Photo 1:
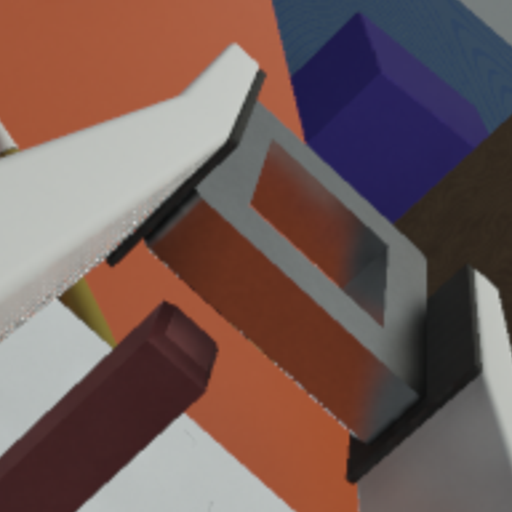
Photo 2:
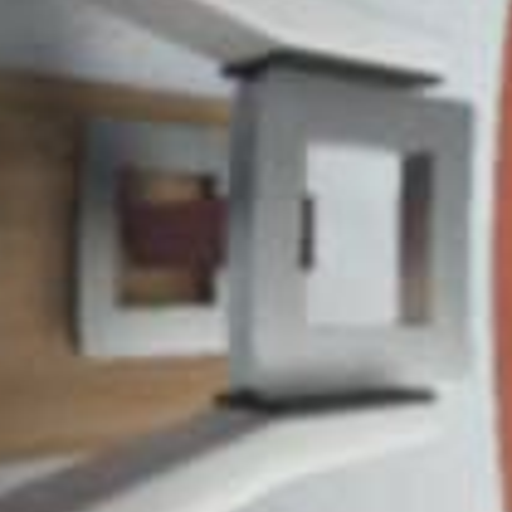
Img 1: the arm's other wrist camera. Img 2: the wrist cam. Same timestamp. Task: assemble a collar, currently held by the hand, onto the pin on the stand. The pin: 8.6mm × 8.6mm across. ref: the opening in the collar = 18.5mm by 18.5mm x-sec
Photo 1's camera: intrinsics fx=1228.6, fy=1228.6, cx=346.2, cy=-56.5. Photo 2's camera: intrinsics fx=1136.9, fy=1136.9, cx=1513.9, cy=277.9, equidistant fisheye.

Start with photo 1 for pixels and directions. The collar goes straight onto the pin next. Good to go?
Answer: Yes. It's lined up and straight, so slide it straight on.
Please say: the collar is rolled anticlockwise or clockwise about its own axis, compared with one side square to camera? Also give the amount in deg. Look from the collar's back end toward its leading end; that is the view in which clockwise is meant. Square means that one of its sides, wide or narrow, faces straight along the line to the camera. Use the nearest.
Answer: 15° anticlockwise
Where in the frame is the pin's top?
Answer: [191, 338]
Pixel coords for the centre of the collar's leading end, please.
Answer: [274, 273]
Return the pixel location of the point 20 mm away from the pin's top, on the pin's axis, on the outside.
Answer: [317, 219]
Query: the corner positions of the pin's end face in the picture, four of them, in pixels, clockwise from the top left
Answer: [176, 305], [216, 341], [207, 371], [165, 334]
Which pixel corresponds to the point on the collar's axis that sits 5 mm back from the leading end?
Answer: [306, 243]
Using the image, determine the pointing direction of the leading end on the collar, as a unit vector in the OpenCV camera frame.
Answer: [-0.69, 0.70, 0.19]
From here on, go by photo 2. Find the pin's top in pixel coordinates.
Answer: [291, 230]
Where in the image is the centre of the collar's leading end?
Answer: [336, 238]
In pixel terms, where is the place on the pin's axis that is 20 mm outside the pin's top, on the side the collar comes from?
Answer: [370, 226]
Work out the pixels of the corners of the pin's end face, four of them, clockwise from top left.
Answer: [271, 201], [311, 204], [310, 259], [270, 258]
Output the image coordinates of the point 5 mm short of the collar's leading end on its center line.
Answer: [356, 237]
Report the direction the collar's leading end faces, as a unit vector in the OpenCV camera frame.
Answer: [-1.00, 0.00, 0.00]
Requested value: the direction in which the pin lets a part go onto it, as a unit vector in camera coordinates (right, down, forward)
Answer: [-1.00, 0.00, 0.00]
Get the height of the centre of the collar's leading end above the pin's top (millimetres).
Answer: 12.3
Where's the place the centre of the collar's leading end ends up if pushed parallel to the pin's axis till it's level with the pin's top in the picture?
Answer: [289, 240]
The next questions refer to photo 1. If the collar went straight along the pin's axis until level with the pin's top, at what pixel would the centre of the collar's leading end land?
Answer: [198, 345]
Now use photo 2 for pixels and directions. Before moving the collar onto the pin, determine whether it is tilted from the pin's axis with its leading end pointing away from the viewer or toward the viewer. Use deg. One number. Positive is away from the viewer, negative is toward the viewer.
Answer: 0
